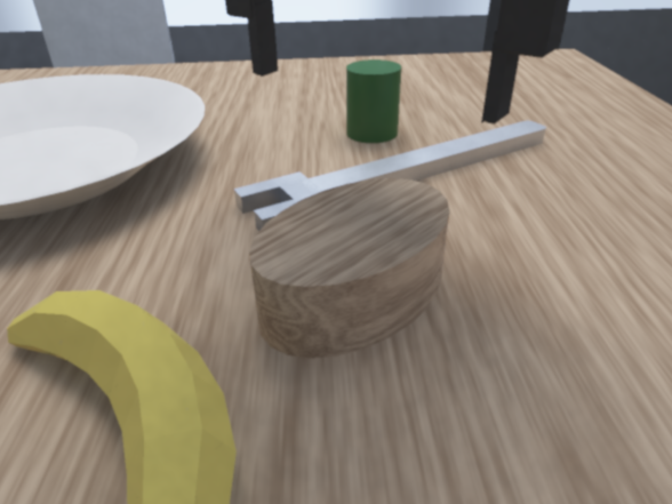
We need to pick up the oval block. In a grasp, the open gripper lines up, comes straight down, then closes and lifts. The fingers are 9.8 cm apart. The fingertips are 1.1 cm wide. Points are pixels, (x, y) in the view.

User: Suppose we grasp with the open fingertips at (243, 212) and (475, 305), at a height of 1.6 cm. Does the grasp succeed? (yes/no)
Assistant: yes
